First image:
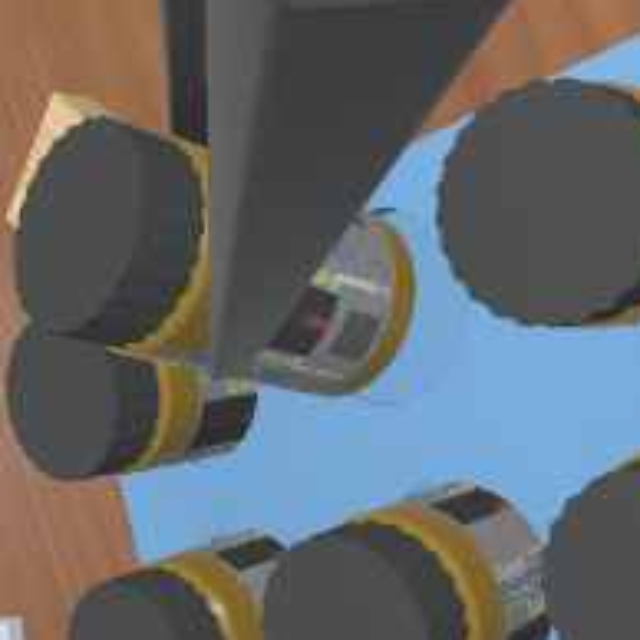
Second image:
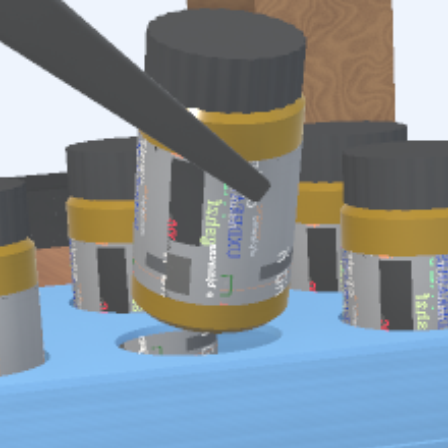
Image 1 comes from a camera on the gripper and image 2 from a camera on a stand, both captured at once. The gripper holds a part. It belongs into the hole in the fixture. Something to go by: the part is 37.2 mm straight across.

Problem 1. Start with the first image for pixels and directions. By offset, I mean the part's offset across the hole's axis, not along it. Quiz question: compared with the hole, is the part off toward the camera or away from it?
Away from it
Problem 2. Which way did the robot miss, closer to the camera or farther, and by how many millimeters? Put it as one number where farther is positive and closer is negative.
+3.0 mm
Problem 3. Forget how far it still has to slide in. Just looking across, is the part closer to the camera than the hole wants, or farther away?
farther away
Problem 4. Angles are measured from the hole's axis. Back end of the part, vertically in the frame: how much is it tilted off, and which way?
14°, up
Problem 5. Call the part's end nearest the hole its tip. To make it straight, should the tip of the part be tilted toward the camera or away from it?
The tip should be tilted 6° away from the camera.
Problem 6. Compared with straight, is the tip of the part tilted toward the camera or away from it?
The tip is tilted 6° toward the camera.
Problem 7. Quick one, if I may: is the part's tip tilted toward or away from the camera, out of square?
Toward
